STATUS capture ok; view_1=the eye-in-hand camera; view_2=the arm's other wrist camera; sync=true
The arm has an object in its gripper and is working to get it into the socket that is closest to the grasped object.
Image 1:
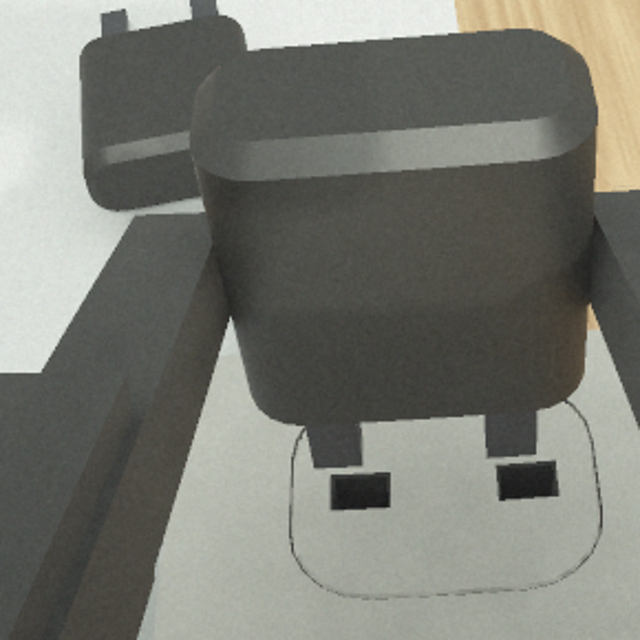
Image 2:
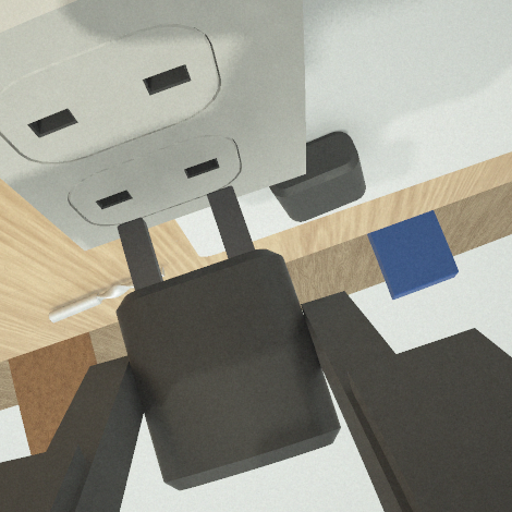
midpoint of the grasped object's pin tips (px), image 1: [424, 452]
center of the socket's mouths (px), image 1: [443, 486]
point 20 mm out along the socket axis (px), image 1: [437, 397]
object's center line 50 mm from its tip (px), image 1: [398, 171]
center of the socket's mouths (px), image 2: [157, 184]
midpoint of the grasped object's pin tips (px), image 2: [175, 207]
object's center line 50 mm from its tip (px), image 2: [240, 416]
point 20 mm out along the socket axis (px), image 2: [182, 261]
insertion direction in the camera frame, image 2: [-0.28, -0.92, 0.29]
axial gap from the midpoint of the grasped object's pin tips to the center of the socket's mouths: 7 mm
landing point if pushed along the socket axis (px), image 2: [167, 183]
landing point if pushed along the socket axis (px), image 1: [427, 479]

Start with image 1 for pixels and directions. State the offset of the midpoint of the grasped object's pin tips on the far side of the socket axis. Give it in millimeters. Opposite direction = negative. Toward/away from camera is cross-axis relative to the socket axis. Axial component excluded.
+1
